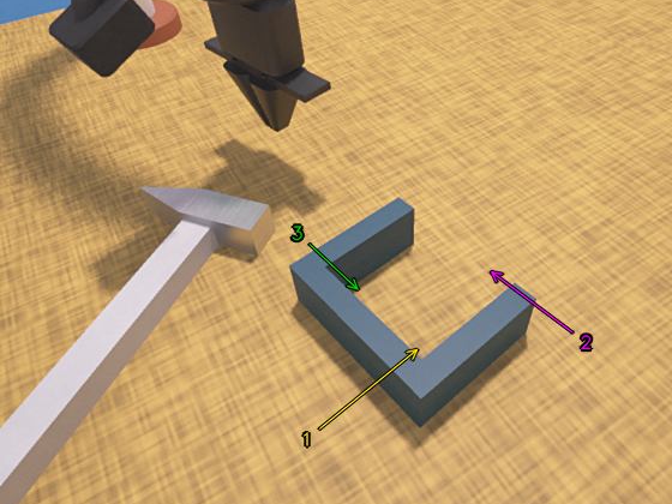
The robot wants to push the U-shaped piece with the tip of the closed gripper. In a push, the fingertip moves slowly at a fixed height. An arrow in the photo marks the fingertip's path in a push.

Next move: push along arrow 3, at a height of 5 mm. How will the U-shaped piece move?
It slides along with almost no turn.
